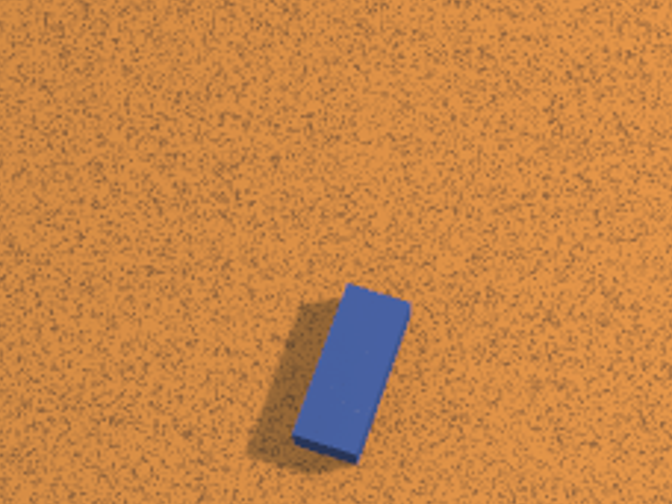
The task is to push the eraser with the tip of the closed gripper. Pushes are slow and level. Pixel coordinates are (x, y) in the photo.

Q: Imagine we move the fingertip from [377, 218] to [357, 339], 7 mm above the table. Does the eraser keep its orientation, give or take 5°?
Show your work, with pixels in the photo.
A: In the photo, it goes mostly down.
The center of mass is at [352, 374].
The push's line passes through the center of mass.
Pushing down, through the center of mass, slides it with almost no turn.
Answer: Yes
